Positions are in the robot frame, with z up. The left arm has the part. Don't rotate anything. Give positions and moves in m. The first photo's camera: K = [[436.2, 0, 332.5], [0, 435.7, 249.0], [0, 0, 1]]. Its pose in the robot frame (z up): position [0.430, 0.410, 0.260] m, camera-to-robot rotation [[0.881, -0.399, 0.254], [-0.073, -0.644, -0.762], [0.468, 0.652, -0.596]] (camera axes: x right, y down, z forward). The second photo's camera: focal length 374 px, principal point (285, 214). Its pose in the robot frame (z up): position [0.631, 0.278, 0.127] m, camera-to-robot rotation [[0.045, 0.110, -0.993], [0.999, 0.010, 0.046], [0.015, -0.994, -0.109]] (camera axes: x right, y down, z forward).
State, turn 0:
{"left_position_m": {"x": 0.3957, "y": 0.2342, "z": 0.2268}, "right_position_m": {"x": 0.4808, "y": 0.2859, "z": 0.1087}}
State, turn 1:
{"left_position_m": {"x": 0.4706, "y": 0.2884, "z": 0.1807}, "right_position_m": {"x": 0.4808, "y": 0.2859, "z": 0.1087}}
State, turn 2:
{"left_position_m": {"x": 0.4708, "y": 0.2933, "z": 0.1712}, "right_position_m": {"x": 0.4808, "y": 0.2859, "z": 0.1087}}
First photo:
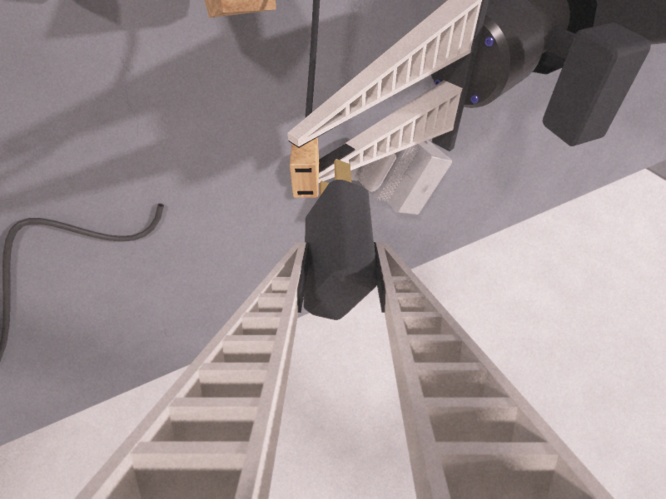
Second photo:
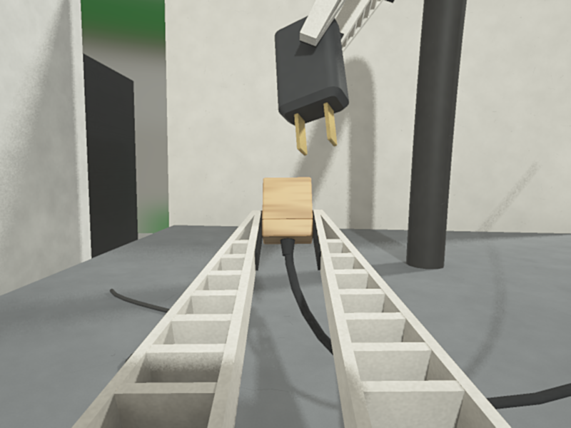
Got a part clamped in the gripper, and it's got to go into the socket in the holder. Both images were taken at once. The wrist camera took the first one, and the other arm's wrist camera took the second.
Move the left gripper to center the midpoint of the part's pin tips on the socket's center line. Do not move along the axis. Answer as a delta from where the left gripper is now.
{"x": -0.0122, "y": -0.0109, "z": -0.0064}
